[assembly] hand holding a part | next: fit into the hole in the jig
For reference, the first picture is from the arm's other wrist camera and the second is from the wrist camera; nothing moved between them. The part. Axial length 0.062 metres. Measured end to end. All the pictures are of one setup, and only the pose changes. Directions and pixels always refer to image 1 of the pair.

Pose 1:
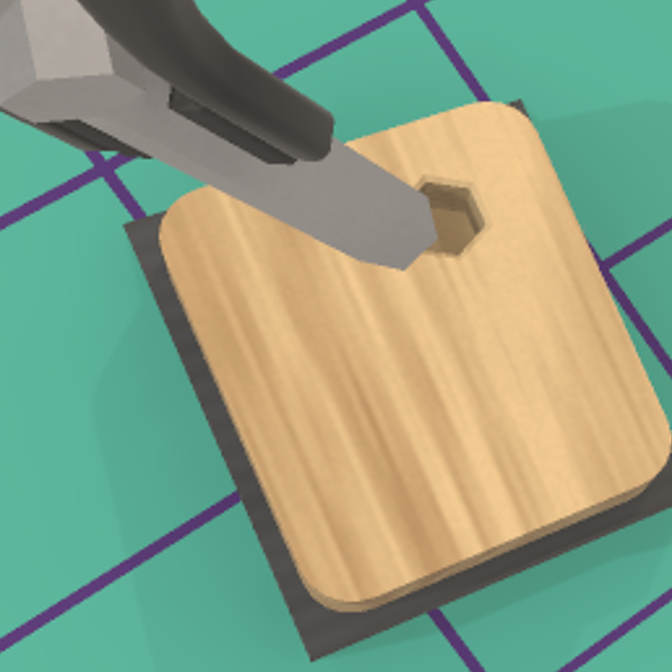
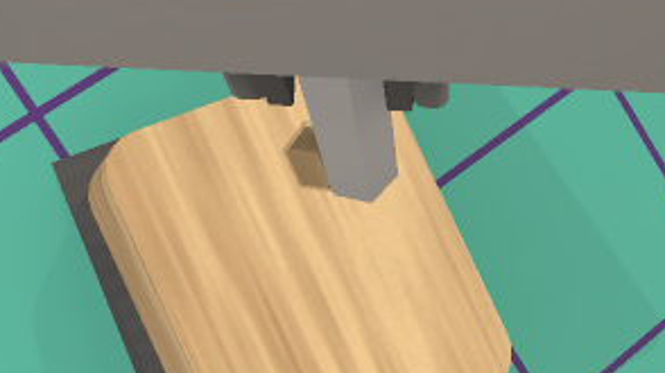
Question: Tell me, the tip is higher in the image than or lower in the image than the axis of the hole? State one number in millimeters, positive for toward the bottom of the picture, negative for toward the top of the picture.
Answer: 10.0

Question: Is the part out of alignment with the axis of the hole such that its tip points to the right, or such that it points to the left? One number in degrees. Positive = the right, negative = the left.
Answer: 21
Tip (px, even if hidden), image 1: (395, 229)

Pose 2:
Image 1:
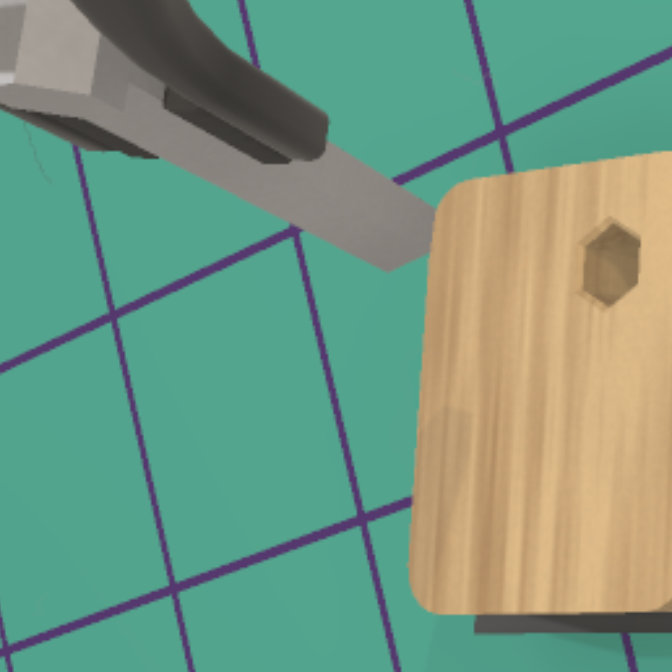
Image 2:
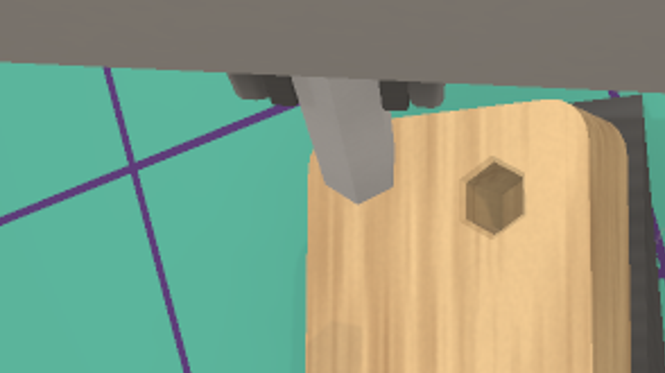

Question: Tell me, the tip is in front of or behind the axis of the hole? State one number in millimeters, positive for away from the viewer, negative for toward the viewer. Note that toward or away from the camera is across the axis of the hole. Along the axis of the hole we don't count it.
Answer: 4.1

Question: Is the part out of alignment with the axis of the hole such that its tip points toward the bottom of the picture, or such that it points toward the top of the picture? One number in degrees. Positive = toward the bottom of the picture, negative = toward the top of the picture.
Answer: 8
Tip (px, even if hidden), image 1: (395, 229)
